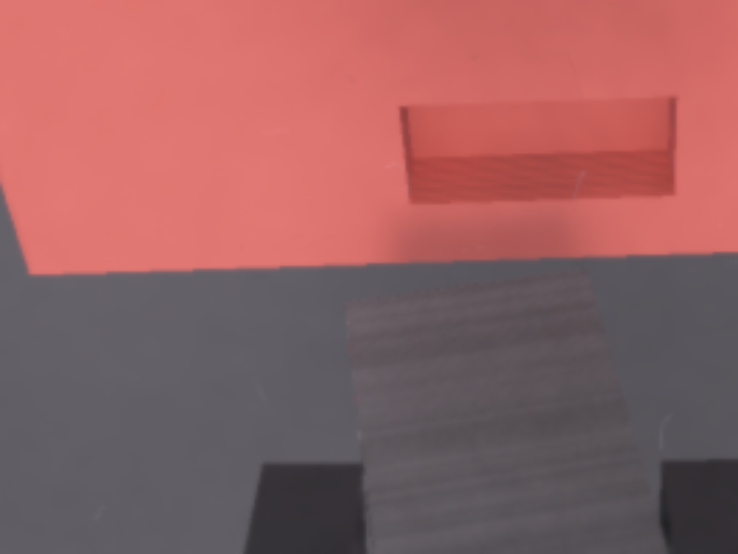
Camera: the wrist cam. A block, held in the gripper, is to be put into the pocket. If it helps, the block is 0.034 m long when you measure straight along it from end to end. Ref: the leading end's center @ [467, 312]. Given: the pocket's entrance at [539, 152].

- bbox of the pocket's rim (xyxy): [398, 96, 677, 204]
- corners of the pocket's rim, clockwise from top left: [398, 105], [677, 96], [674, 196], [409, 204]
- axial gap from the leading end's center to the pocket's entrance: 26.4 mm
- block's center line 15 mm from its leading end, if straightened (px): [465, 441]
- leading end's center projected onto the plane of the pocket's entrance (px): [471, 129]

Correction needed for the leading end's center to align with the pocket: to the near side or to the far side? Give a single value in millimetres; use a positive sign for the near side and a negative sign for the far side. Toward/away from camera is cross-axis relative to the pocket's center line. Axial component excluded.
-3.7

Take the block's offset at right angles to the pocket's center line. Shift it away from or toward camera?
Away

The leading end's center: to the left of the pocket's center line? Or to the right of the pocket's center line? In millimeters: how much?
7.9 mm left

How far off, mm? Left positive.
7.9 mm

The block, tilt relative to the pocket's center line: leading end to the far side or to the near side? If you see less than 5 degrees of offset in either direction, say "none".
none

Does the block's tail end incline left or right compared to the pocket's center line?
right

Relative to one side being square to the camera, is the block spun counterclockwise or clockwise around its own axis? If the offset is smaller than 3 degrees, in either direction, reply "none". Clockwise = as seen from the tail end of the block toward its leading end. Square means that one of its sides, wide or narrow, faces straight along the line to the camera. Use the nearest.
clockwise

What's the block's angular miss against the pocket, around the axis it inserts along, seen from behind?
2 degrees clockwise

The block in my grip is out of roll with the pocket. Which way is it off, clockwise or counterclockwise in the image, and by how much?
Clockwise, by 2°.
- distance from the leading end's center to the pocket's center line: 8.7 mm
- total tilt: 10 degrees
